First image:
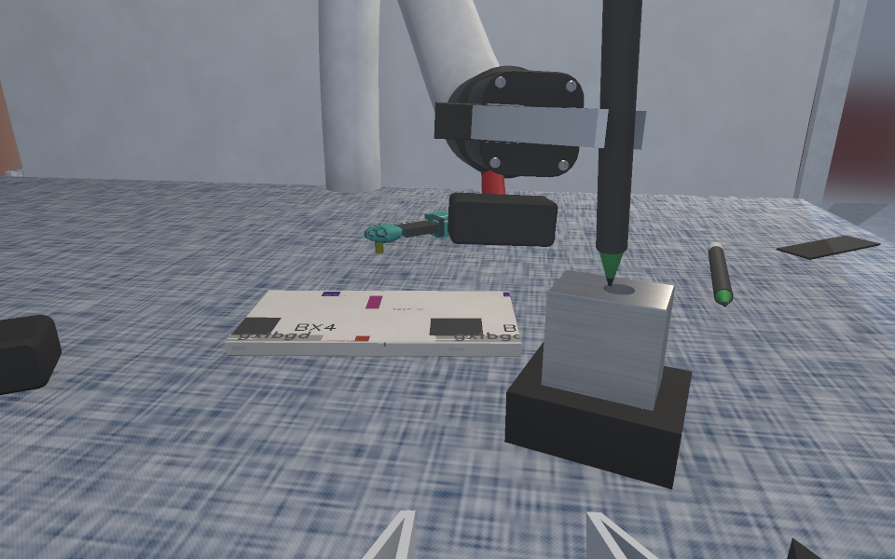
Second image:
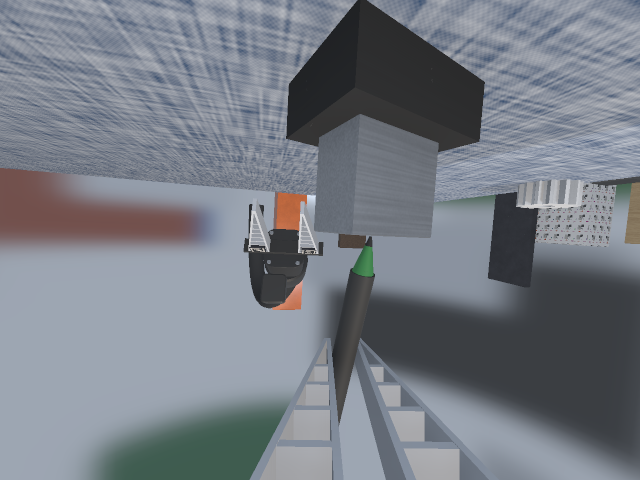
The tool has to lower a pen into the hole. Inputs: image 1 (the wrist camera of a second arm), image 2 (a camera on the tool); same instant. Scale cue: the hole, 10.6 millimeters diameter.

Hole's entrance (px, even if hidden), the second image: (376, 235)
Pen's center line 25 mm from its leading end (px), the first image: (612, 219)

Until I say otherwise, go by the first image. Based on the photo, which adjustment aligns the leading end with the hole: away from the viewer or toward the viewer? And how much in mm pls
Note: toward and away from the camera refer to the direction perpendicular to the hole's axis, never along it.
1.0 mm toward

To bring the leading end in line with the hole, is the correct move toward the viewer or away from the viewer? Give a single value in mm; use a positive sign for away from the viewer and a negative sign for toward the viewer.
-1.0
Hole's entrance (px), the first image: (619, 289)

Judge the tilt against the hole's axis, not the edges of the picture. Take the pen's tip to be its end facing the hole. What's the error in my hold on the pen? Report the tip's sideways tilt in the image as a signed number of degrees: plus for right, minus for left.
2.7°
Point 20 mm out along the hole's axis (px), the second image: (372, 284)
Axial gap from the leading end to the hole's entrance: 0.7 mm
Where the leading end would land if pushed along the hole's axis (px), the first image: (609, 287)
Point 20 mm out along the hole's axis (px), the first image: (625, 233)
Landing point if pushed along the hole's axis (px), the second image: (370, 234)
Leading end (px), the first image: (609, 285)
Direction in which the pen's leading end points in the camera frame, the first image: [0.11, 0.86, 0.50]

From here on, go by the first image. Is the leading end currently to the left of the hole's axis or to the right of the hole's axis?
Left

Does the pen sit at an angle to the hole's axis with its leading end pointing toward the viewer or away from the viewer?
Away
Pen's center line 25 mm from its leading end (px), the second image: (357, 294)
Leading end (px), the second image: (370, 236)
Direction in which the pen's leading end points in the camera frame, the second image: [0.17, -0.96, -0.22]

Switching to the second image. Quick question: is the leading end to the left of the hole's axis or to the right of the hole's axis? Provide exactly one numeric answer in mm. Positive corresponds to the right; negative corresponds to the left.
-2.0

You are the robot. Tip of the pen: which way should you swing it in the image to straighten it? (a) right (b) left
b

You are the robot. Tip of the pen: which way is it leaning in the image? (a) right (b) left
a

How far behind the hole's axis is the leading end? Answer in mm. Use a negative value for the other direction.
-2.6

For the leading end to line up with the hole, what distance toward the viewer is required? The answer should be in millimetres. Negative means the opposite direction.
-2.6
